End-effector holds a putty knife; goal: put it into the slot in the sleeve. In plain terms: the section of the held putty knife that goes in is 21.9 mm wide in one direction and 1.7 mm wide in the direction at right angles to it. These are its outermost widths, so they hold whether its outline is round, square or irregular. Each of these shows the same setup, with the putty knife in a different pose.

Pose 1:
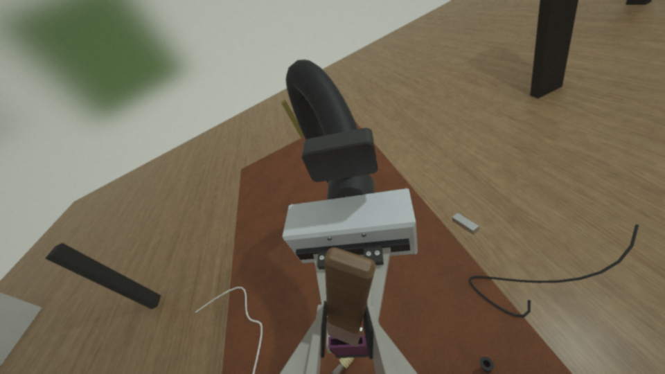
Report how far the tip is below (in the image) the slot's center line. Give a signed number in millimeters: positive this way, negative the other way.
2
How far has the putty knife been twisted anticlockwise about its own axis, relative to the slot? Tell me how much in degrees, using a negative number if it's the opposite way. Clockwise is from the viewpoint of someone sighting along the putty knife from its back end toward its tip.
-20
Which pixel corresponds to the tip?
(342, 340)
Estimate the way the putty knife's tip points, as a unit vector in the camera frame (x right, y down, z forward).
[0.00, 0.70, 0.71]
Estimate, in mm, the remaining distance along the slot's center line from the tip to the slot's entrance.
13 mm

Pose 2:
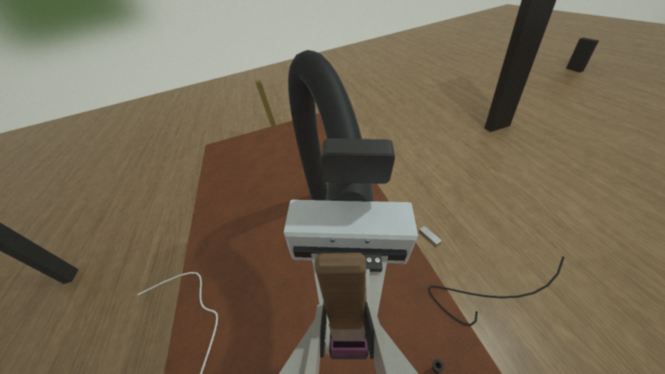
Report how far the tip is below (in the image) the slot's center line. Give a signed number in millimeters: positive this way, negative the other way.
2
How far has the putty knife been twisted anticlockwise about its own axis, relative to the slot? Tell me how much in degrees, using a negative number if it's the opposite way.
0
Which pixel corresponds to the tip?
(348, 340)
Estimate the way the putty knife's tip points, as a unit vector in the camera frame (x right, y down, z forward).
[0.07, 0.70, 0.71]
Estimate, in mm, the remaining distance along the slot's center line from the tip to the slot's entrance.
Hard to tell when looking along the axis: about 3 to 27 mm. A side view would help.

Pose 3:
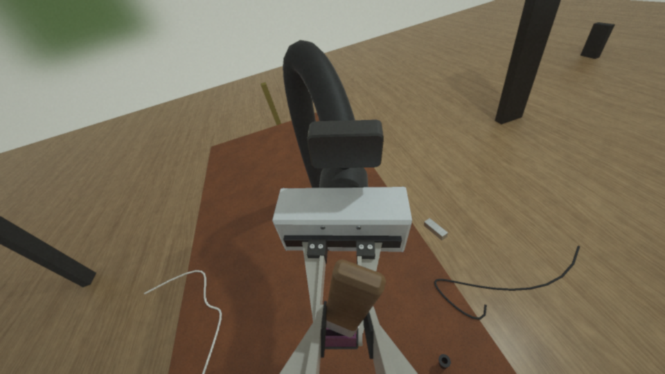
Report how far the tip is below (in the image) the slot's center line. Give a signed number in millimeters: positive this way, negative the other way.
0
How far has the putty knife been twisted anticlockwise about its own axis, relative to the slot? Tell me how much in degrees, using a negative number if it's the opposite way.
-19
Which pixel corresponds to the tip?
(336, 331)
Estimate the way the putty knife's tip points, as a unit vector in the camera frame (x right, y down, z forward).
[-0.06, 0.63, 0.77]
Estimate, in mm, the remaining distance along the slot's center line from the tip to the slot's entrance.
Hard to tell when looking along the axis: about 0 to 9 mm. A side view would help.

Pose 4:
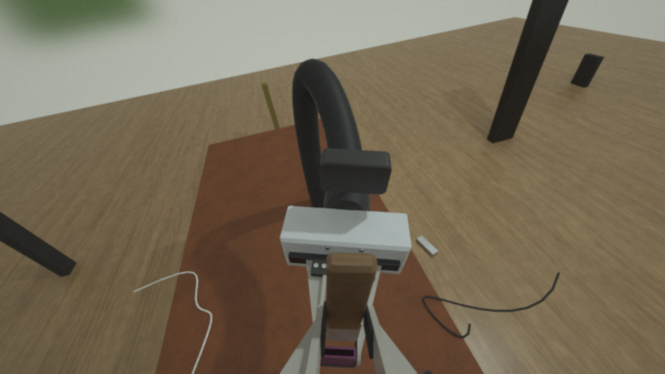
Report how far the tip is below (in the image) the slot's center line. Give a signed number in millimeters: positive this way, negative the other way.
-1
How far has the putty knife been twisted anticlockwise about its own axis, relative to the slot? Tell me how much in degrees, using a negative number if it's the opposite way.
2
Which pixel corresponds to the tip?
(341, 340)
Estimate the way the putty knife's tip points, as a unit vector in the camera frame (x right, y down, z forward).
[-0.01, 0.70, 0.71]
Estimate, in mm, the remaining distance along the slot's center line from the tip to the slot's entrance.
Hard to tell when looking along the axis: about 10 to 35 mm. A side view would help.

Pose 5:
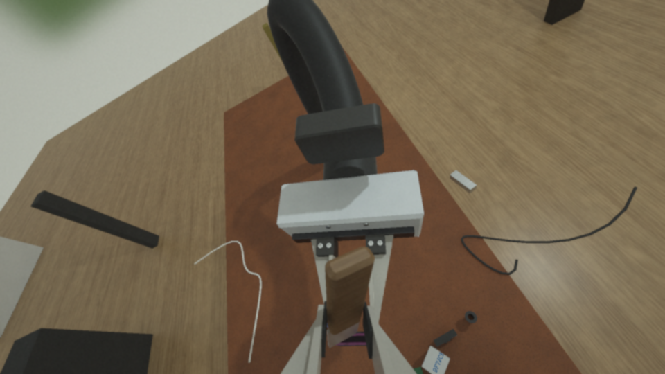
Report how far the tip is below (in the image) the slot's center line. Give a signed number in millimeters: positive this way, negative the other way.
0
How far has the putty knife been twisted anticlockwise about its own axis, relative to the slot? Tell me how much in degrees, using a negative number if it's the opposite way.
27
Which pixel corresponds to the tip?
(342, 340)
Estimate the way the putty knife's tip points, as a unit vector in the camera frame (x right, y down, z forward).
[0.00, 0.70, 0.71]
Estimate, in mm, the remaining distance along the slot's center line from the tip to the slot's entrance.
Hard to tell when looking along the axis: about 0 to 19 mm. A side view would help.

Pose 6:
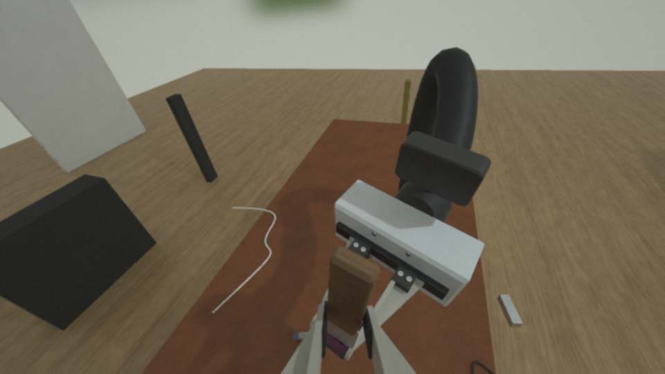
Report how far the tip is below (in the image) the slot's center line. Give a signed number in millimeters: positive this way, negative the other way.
6
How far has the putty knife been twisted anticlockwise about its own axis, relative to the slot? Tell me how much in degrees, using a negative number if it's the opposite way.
5
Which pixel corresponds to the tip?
(339, 339)
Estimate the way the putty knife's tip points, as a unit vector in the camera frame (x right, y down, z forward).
[-0.03, 0.70, 0.71]
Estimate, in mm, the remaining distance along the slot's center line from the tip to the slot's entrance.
Hard to tell when looking along the axis: about 0 to 7 mm. A side view would help.

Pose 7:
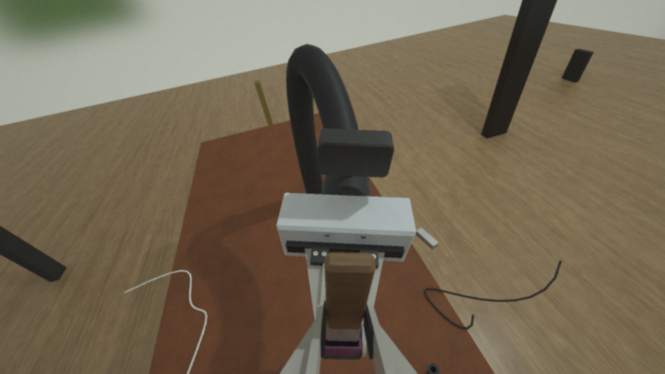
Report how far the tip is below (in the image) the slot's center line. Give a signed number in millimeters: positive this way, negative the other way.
0
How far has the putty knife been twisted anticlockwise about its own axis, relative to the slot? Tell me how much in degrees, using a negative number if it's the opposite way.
0
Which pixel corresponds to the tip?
(342, 340)
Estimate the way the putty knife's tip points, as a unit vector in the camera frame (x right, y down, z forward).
[0.00, 0.70, 0.71]
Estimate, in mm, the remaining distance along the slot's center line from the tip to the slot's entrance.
Hard to tell when looking along the axis: about 0 to 13 mm. A side view would help.

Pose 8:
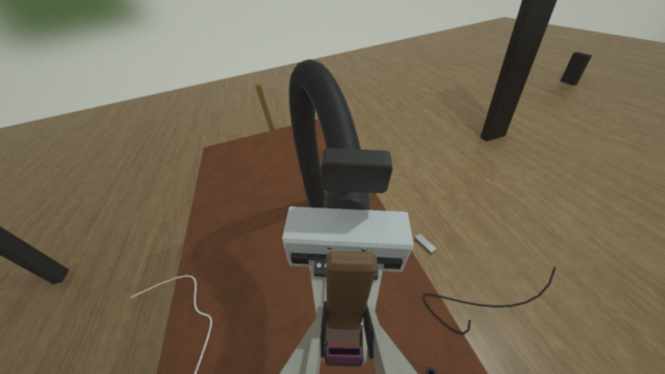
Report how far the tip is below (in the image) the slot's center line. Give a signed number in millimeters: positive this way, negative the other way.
0
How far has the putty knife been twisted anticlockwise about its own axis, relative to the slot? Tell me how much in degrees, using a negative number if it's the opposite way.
0
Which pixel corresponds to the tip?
(341, 341)
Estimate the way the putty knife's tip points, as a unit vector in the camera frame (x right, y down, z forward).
[-0.01, 0.71, 0.70]
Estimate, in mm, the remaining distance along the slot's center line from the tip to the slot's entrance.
Hard to tell when looking along the axis: about 10 to 35 mm. A side view would help.
